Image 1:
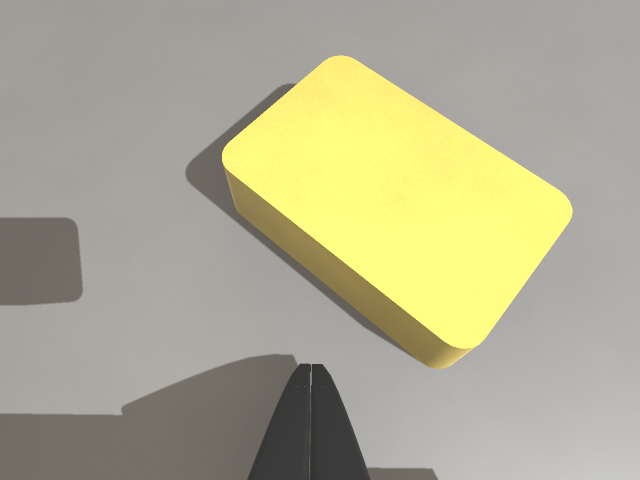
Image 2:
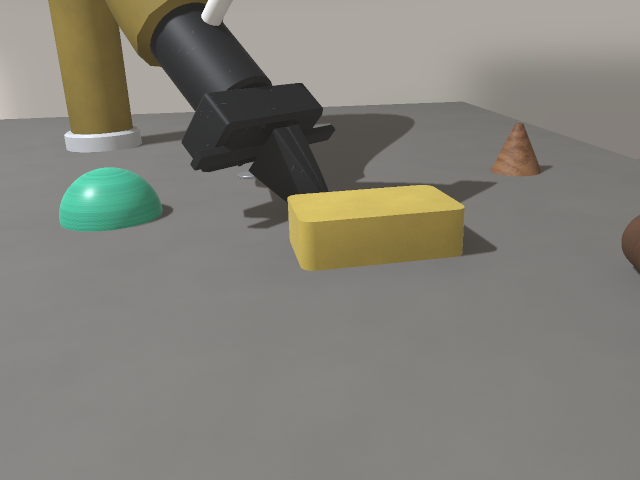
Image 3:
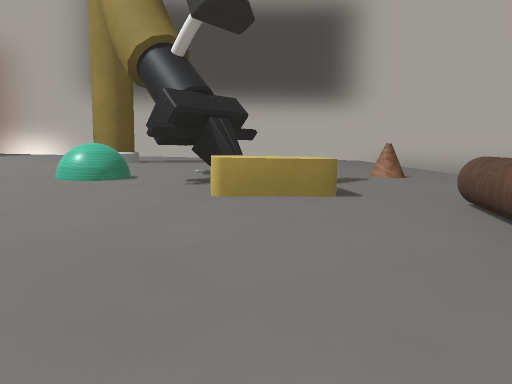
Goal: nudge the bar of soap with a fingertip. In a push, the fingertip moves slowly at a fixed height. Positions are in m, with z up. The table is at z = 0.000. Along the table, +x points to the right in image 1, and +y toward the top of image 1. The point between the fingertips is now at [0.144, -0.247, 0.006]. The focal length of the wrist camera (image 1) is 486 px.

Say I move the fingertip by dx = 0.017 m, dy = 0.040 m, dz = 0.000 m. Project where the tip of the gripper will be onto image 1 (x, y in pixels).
[364, 256]

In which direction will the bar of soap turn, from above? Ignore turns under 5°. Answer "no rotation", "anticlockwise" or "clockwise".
no rotation
